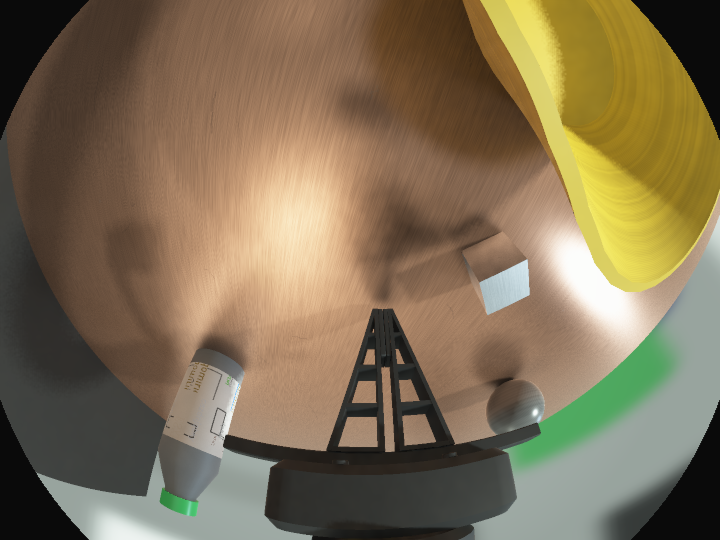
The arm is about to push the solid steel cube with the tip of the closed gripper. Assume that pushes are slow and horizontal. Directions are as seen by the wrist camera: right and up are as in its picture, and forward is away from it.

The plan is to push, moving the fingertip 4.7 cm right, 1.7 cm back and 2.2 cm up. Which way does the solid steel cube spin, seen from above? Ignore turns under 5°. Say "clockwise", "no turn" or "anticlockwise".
no turn

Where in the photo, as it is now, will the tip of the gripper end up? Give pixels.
(477, 275)

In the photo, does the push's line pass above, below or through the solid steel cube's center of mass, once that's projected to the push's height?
Through it

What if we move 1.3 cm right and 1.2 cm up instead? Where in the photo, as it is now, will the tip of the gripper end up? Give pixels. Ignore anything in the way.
(406, 293)

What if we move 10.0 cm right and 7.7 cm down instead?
(515, 410)
